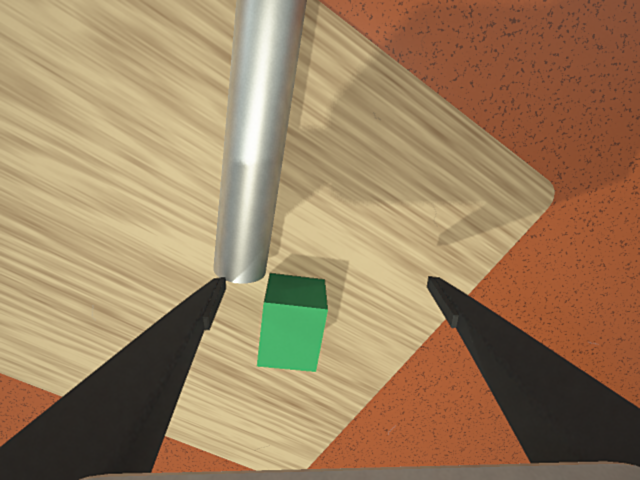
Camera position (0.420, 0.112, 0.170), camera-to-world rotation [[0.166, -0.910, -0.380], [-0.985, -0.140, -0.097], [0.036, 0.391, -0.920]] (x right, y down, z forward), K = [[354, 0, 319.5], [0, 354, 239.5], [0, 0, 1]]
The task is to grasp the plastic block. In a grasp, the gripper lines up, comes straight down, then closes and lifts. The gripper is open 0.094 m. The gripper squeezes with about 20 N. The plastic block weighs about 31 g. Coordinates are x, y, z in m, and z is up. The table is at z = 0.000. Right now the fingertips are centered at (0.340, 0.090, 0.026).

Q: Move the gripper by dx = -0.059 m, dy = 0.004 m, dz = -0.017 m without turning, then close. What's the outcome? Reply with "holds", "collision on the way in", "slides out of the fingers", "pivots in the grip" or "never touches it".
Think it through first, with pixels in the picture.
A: Open fingertips: (218, 355) and (381, 353)
Their height above the table: 0.008 m
Way in: clear.
Between the pads: nothing. They close 0.003 m to the side of it.
Answer: never touches it

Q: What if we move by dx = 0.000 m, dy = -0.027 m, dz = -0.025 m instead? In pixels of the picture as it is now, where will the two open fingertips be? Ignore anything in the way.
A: (286, 265) and (459, 264)

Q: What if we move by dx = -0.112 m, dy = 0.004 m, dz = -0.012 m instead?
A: (212, 429) and (364, 426)

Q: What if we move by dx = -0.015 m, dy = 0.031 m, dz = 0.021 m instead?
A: (137, 329) and (362, 326)

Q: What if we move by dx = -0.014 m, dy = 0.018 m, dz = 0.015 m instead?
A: (174, 323) and (389, 321)
